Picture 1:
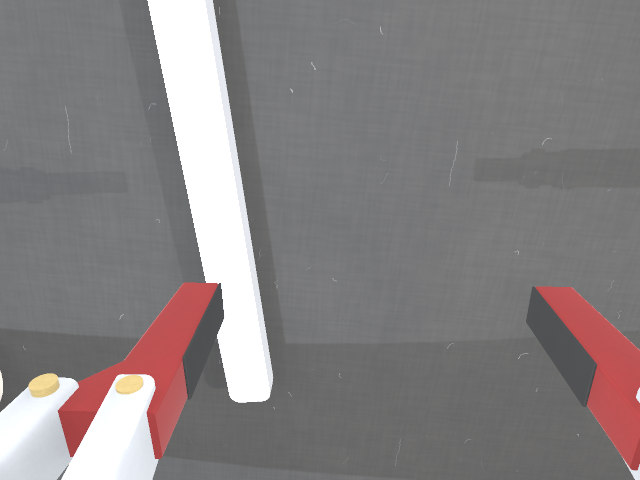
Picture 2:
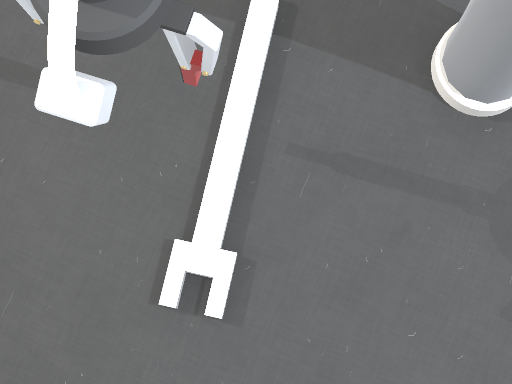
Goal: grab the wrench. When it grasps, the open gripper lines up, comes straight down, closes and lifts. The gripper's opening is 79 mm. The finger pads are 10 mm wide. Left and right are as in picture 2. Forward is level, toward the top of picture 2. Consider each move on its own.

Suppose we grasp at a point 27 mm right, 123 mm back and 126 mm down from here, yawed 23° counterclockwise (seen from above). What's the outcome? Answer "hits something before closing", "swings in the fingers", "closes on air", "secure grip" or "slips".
swings in the fingers

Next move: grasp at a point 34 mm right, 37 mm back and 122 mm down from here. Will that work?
No

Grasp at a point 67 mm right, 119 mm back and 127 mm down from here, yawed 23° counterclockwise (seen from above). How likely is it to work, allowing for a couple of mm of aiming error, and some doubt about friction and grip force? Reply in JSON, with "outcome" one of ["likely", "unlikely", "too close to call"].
{"outcome": "unlikely"}

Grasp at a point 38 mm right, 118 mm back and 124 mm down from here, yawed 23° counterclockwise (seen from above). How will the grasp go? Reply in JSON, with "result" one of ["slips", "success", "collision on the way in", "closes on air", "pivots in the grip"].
{"result": "pivots in the grip"}
